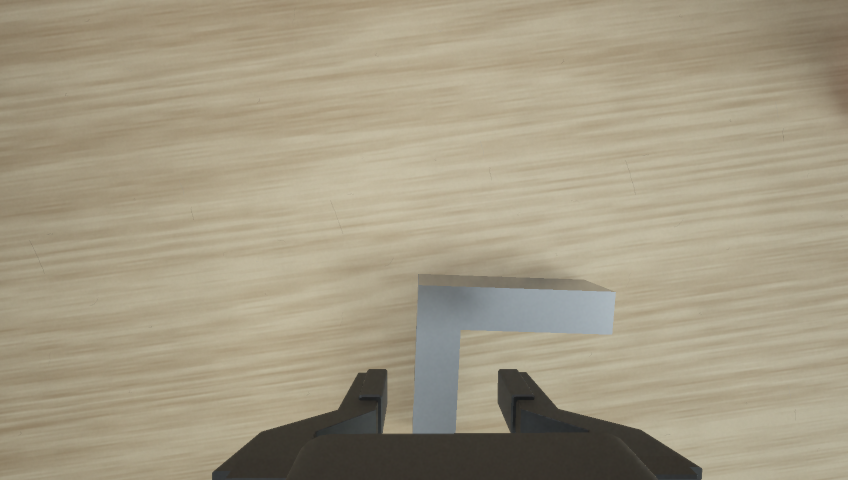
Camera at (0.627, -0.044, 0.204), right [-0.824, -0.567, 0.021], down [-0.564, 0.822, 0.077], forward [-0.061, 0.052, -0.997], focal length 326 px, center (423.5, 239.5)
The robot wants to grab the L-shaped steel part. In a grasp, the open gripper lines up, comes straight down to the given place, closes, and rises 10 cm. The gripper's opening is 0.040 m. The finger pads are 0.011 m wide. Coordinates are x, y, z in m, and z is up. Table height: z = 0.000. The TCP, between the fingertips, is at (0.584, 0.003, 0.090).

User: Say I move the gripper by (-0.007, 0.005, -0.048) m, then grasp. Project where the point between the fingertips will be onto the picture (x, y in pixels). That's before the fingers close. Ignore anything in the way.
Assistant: (440, 352)

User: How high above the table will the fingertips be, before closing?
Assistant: 0.042 m

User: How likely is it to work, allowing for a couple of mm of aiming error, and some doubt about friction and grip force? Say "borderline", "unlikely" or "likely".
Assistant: unlikely

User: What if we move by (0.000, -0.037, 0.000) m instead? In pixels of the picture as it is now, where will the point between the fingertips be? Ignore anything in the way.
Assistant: (501, 303)

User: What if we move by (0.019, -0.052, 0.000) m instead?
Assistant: (483, 239)

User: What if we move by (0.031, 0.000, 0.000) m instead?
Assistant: (372, 340)

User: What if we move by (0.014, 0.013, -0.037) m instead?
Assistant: (397, 351)
